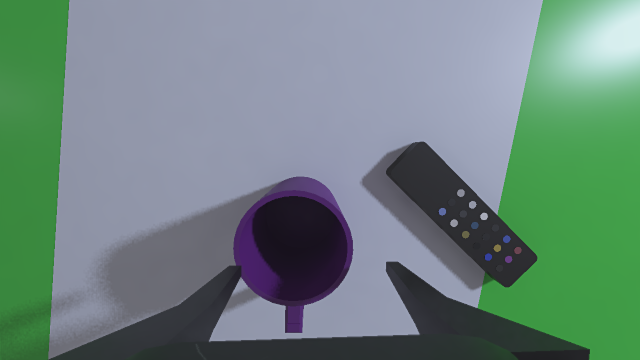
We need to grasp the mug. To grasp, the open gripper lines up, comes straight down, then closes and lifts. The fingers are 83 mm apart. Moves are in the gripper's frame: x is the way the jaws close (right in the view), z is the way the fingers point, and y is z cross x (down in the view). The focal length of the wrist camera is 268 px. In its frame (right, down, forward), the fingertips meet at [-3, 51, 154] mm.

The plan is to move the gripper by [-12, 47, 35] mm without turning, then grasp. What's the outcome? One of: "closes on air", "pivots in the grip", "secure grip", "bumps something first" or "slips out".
secure grip

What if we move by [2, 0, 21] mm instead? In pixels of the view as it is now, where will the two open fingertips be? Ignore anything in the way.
[253, 255] and [380, 252]

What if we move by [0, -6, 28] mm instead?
[252, 243] and [374, 240]

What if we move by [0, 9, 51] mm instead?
[259, 252] and [367, 249]

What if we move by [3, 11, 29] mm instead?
[257, 266] and [378, 263]

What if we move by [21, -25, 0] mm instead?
[276, 226] and [422, 223]

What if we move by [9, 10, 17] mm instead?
[263, 273] and [392, 269]

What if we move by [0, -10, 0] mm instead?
[240, 252] and [385, 249]
